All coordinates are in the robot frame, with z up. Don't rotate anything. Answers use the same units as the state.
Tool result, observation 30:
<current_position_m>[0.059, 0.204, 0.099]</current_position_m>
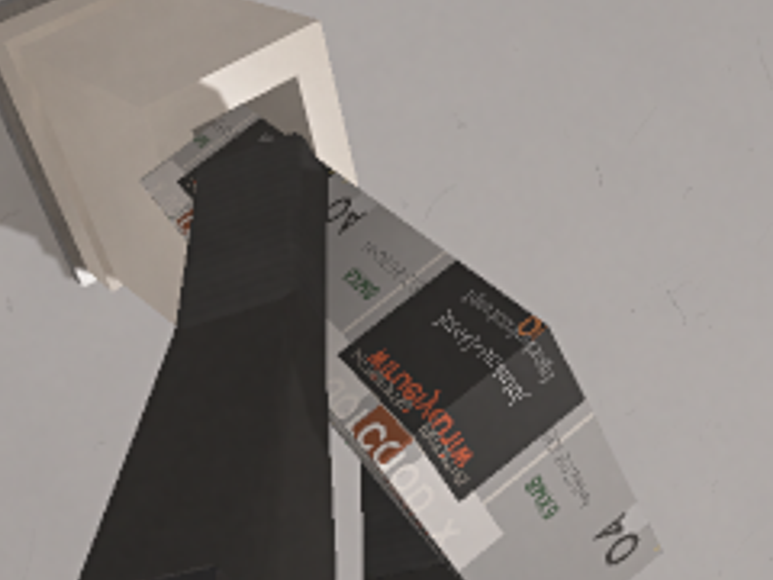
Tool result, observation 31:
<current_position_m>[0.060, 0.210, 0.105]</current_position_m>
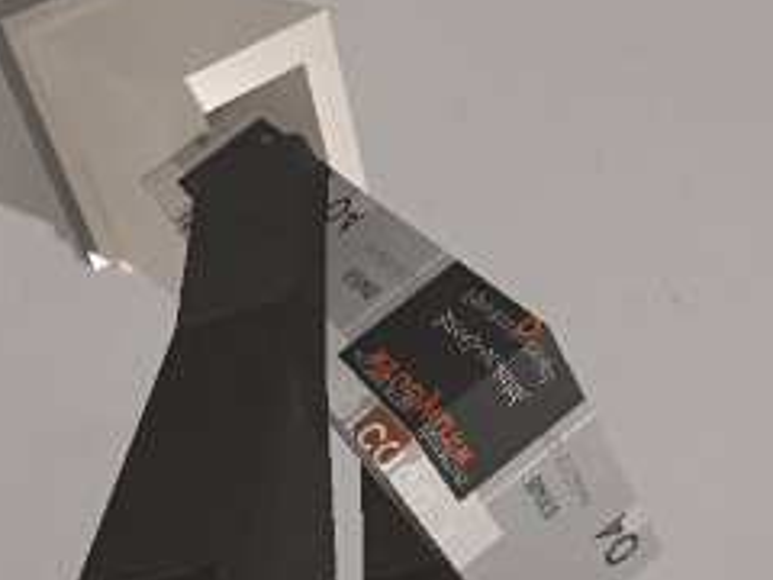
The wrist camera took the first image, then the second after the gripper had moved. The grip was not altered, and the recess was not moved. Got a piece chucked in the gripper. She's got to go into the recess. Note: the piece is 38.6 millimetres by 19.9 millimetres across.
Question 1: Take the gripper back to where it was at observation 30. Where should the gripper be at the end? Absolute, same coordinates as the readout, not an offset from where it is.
[0.059, 0.204, 0.099]

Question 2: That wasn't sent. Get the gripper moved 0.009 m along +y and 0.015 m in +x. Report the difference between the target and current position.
[0.015, 0.009, 0.000]
